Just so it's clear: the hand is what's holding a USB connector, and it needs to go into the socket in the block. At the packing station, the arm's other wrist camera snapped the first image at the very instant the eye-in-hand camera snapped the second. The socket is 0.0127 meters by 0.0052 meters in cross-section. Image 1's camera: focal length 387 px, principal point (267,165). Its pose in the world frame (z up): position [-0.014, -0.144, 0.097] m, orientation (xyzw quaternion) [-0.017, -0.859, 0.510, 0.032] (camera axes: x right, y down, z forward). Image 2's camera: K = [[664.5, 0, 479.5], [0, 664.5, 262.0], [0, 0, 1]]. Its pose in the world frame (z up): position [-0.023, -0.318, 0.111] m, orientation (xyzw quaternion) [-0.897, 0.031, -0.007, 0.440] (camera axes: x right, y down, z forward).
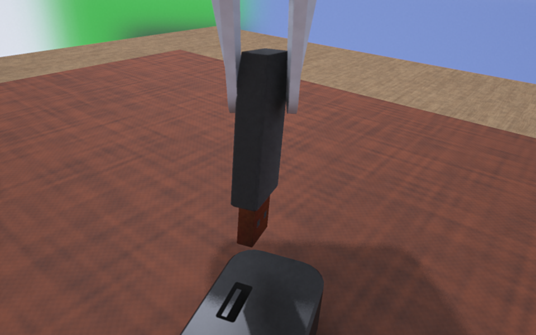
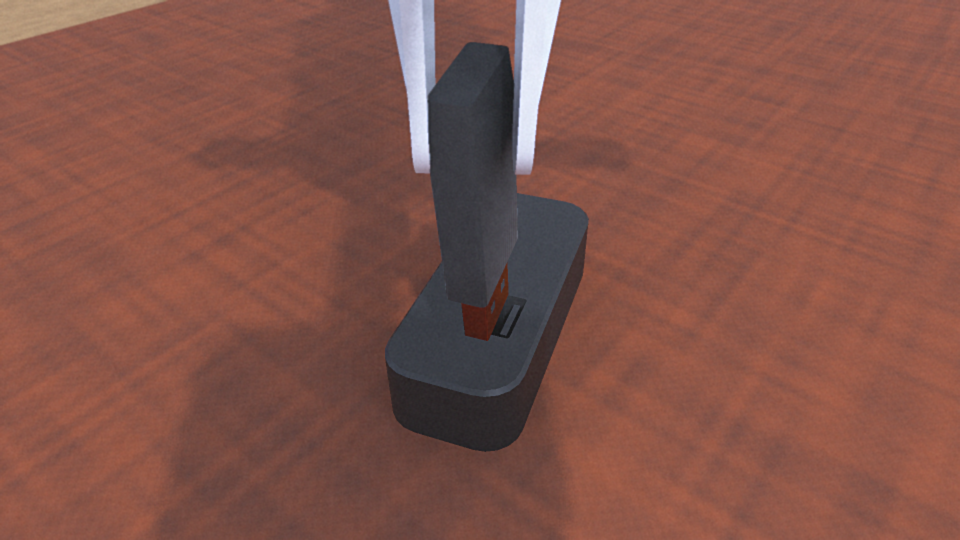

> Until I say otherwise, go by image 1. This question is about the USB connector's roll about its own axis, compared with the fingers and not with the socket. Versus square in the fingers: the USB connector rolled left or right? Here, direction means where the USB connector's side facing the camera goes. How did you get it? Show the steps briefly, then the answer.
Across its leading end, its midline runs from (245,233) to (260,237)
Square in the fingers, that would run from (244,234) to (260,235)
So it's rolled about 19° left
Answer: Left

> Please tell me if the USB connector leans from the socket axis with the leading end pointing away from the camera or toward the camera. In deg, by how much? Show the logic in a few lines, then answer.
Leading end at (252,235)
30 mm back along its center line: (260,129)
If it were straight, that would be at (255,134)
The difference has a component of 6.2 px away from the camera
At about 1.68 px/mm, that's 6.2 / 1.68 = 3.7 mm
Its upper end leans asin(3.7 / 30) = 7° that way, so its leading end points toward the camera
Answer: 7° toward

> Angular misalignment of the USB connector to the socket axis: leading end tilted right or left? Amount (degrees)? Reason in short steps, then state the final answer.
Leading end at (252,235)
30 mm back along its center line: (260,129)
If it were straight, that would be at (255,134)
The difference has a component of 5.8 px right
At about 4.14 px/mm, that's 5.8 / 4.14 = 1.4 mm
Its upper end leans asin(1.4 / 30) = 3° that way, so its leading end points left
Answer: 3° left

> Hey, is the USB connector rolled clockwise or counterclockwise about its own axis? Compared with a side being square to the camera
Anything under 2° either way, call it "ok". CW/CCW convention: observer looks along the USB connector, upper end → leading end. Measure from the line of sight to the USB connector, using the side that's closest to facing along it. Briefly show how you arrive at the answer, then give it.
Across its leading end, its midline runs from (245,233) to (260,237)
Square to the camera, that would run from (244,234) to (260,235)
So it's rolled about 19° clockwise
Answer: Clockwise

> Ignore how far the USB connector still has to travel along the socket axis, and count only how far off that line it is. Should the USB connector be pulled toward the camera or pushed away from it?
pulled
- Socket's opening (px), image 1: (234,301)
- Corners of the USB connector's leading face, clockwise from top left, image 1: (252,223), (267,227), (252,248), (236,244)
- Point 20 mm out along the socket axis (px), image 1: (234,240)
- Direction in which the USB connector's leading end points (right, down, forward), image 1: [-0.08, 0.93, 0.36]
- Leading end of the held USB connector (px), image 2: (487,314)
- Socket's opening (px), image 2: (506,315)
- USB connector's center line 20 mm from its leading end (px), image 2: (481,233)
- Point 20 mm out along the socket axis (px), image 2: (507,237)
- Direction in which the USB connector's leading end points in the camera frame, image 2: [0.06, 0.71, 0.71]
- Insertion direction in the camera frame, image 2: [0.02, 0.79, 0.61]
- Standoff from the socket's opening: 11.8 mm
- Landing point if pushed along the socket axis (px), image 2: (487,359)
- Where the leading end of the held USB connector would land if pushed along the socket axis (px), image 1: (251,267)

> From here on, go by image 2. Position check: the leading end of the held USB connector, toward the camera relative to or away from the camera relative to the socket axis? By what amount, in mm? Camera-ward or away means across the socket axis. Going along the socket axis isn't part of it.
12.5 mm toward
